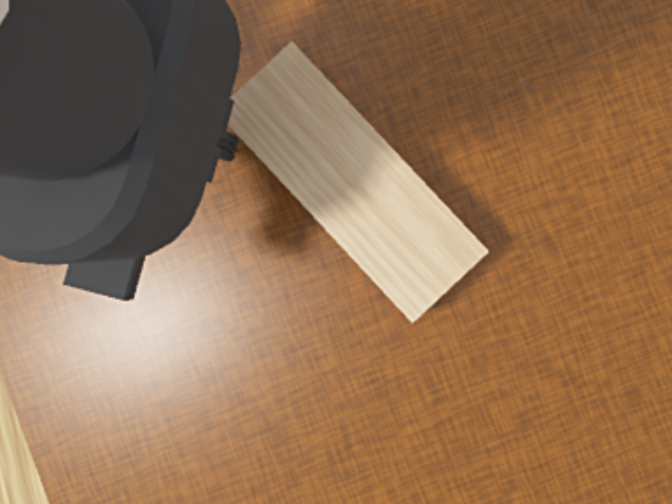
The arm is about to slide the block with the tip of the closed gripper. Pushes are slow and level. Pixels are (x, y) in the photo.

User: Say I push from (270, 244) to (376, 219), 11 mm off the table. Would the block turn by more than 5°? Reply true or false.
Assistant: true
